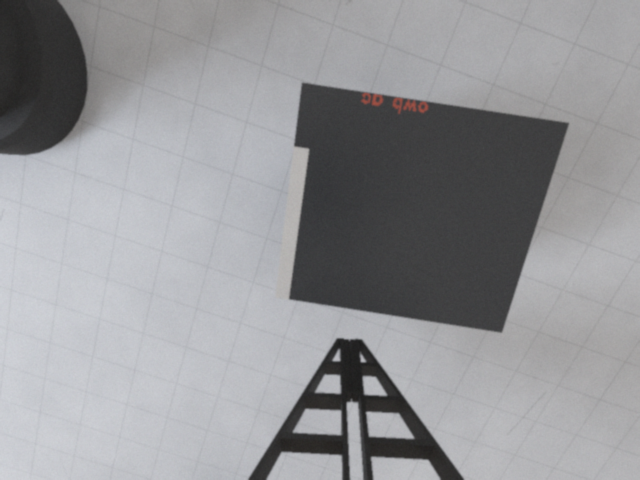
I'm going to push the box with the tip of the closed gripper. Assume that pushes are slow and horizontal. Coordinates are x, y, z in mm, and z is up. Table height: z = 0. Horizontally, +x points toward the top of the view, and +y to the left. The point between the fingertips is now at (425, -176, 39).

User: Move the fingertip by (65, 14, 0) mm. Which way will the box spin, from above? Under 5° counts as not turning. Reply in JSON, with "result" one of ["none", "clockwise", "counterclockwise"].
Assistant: {"result": "clockwise"}
